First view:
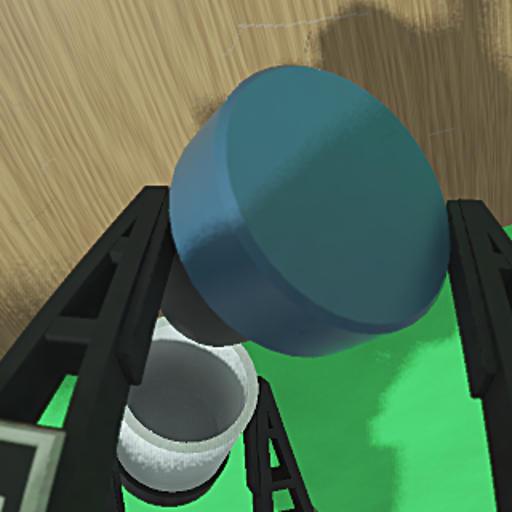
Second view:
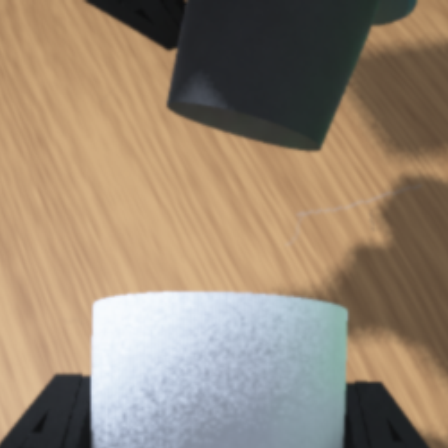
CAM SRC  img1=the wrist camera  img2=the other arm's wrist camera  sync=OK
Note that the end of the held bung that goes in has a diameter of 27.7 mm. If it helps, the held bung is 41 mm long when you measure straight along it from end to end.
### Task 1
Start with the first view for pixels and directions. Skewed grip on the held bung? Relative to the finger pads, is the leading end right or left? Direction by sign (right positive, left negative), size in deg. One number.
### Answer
-34.2
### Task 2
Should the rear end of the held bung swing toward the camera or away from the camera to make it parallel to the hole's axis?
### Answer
Away
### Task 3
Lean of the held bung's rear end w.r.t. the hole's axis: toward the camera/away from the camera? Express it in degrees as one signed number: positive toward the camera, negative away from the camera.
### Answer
7.1
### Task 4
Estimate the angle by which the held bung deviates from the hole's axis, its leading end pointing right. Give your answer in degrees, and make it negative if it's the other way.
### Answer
-19.2
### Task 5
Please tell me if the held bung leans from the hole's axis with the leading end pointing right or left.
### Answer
Left
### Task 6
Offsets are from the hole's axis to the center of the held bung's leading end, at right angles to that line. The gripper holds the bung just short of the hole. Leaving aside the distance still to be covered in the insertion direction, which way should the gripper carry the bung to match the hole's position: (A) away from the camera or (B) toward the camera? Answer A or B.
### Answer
B
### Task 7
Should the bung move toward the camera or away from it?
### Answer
toward
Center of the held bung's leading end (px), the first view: (212, 283)
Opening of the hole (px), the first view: (185, 381)
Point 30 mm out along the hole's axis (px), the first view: (204, 314)
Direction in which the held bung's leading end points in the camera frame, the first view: [-0.60, 0.36, 0.71]
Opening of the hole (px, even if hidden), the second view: (220, 308)
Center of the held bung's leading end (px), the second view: (243, 127)
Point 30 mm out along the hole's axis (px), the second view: (225, 98)
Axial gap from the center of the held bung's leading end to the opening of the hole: 28.6 mm
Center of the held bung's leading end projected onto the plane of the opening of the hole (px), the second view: (240, 314)
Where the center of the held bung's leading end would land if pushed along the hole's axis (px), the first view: (192, 350)
